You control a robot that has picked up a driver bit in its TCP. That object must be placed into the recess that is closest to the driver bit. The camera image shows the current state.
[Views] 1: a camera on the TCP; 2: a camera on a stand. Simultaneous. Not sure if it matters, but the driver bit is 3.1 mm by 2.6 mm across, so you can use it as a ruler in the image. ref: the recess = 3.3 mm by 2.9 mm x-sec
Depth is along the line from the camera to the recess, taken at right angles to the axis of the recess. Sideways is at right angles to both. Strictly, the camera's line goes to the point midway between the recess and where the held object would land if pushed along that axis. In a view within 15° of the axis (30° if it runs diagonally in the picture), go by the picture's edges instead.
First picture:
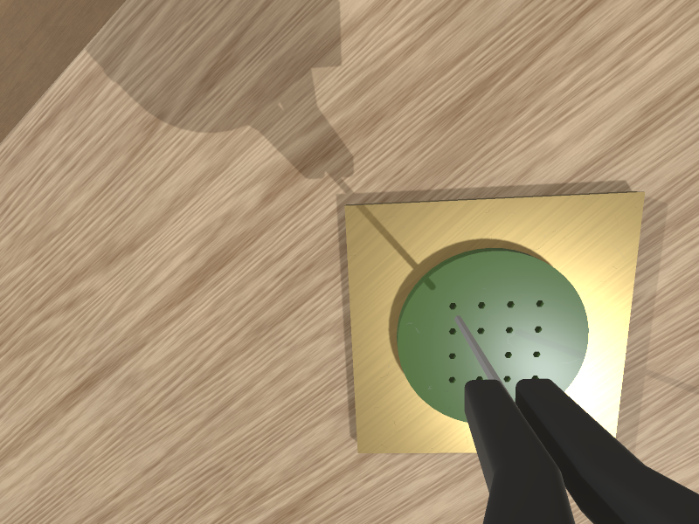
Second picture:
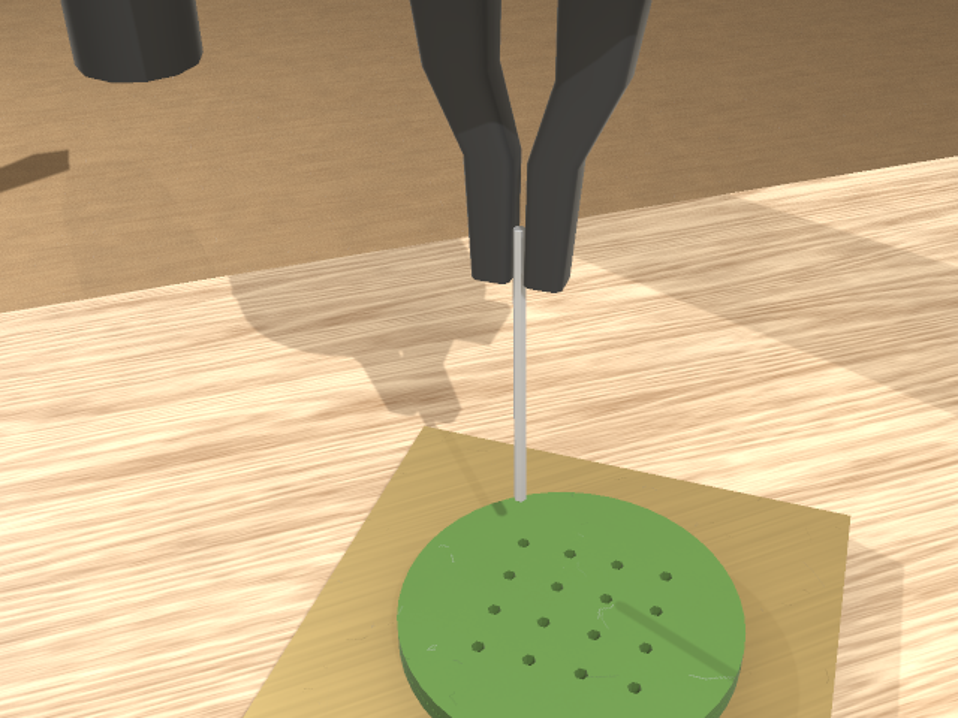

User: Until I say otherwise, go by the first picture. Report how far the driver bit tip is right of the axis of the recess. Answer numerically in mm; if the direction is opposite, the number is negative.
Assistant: -0.9
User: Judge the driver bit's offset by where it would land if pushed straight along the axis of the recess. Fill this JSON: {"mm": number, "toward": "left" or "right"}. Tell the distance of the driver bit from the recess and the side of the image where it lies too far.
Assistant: {"mm": 0.9, "toward": "left"}
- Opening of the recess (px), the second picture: (523, 543)
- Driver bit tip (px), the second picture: (520, 498)
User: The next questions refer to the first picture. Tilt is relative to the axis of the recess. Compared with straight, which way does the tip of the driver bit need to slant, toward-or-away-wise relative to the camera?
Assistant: Toward the camera
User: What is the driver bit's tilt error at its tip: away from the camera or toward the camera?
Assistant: The tip is off by 3° away from the camera.
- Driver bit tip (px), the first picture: (458, 318)
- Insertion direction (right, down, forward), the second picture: [0.00, 0.82, 0.57]
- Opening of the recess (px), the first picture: (452, 306)
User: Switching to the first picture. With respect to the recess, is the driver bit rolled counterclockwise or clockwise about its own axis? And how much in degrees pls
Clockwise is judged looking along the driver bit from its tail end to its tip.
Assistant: Can't tell exactly from this view: somewhere between 20 deg clockwise and 15 deg counterclockwise. A closer look or another angle would help.
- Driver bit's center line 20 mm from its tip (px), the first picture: (469, 338)
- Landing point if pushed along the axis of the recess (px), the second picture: (519, 541)
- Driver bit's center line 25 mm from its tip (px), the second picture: (519, 416)
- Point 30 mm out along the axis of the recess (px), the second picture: (525, 452)
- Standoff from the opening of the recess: 14.9 mm
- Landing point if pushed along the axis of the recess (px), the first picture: (450, 306)
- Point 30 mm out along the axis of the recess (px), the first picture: (470, 334)
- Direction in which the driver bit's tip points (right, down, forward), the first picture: [0.08, -0.18, 0.98]
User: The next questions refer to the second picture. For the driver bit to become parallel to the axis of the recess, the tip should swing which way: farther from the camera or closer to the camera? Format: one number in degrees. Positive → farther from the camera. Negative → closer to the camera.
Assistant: 3
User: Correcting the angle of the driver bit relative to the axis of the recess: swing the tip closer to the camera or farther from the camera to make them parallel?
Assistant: Farther
